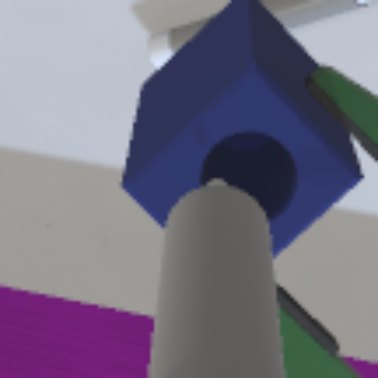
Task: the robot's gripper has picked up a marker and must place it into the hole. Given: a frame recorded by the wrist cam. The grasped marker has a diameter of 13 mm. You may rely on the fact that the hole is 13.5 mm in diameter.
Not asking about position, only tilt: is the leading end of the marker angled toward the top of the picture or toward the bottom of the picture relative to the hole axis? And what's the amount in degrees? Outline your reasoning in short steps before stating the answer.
Leading end at (217, 182)
50 mm back along its center line: (217, 293)
If it were straight, that would be at (217, 297)
The difference has a component of 4.0 px toward the top of the picture
At about 8.63 px/mm, that's 4.0 / 8.63 = 0.5 mm
Its tail end leans asin(0.5 / 50) = 1° that way, so its leading end points toward the bottom of the picture
Final answer: 1 degree down

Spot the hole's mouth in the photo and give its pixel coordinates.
(249, 179)

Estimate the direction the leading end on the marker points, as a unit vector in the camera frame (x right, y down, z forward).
[-0.02, -0.31, 0.95]

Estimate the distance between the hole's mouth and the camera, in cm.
23.6 cm

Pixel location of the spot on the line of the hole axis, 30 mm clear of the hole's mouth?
(253, 241)

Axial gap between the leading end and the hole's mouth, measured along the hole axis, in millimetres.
Unclear when looking along the axis: probably 0 to 23 mm. A side view would help.

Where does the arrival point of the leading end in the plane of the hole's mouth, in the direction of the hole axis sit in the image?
(217, 180)
